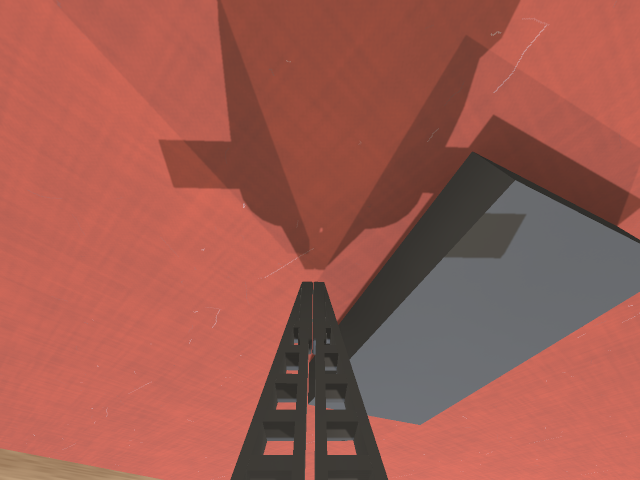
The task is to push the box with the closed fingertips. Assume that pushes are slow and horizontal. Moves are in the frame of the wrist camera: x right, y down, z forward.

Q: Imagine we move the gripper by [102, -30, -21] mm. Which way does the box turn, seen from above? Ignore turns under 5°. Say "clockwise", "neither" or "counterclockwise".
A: clockwise

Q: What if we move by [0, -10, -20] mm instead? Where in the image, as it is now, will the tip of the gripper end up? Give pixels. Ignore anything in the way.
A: [311, 273]

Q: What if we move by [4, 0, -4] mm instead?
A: [320, 290]
